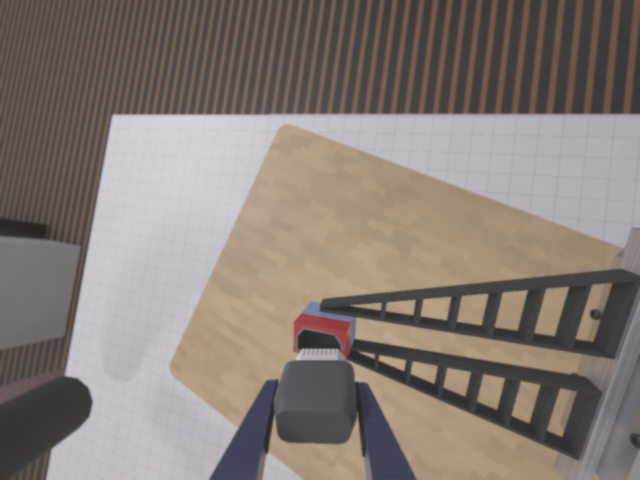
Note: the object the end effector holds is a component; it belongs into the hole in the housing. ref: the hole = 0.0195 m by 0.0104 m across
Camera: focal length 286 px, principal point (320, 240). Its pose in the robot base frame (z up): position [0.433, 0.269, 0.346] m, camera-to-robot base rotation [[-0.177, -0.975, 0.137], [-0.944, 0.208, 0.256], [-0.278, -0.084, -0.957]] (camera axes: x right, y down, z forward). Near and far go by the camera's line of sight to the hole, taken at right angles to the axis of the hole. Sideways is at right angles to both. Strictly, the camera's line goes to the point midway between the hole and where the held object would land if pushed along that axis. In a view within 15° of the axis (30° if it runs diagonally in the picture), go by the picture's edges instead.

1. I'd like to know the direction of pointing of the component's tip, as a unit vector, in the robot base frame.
[0.34, 0.13, -0.93]

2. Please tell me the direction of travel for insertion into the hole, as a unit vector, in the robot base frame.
[0.27, -0.10, -0.96]

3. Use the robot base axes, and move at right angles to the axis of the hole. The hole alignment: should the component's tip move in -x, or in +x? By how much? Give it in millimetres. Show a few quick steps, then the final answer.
Move right ≈ -4.1 mm, along [-0.64, -0.76, -0.10]
Move away from the camera ≈ 2.9 mm, along [-0.72, 0.64, -0.26]
x: -4.1 × -0.64 + 2.9 × -0.72 = 0.5 mm
Answer: 0.5 mm +x

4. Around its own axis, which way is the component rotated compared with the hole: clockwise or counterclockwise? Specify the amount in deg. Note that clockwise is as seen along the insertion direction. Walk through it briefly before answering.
Across its tip, its midline runs from (296, 359) to (345, 359)
Matched to the hole, that would run from (296, 358) to (345, 361)
So it's rolled about 4° counterclockwise
Answer: 4° counterclockwise

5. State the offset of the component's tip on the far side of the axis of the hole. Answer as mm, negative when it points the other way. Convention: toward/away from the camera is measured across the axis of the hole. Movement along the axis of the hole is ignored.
-2.9

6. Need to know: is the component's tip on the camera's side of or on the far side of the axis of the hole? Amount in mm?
2.9 mm to the camera's side

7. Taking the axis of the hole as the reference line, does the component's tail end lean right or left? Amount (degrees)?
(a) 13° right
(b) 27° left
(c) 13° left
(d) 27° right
a

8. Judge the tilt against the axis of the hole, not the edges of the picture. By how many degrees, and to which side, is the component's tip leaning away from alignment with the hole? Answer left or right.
13 degrees, left

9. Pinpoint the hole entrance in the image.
(318, 343)

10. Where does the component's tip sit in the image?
(320, 359)

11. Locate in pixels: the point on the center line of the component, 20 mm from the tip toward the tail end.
(316, 400)

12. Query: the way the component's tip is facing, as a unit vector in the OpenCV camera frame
[0.08, -0.23, 0.97]

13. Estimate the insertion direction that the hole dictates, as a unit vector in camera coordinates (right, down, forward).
[0.31, -0.20, 0.93]

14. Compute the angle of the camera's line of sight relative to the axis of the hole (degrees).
36

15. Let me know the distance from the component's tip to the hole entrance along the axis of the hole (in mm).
12.0

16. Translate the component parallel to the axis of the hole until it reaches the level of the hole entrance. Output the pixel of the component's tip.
(329, 343)
